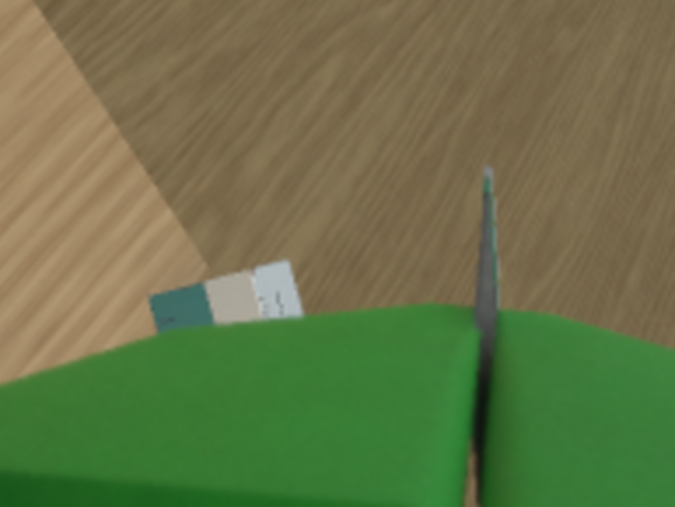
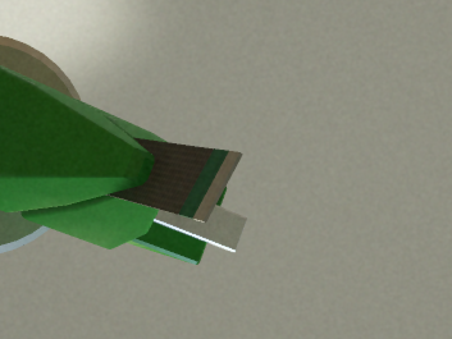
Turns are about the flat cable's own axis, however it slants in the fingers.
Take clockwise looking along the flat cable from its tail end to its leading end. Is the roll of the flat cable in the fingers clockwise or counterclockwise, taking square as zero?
counterclockwise
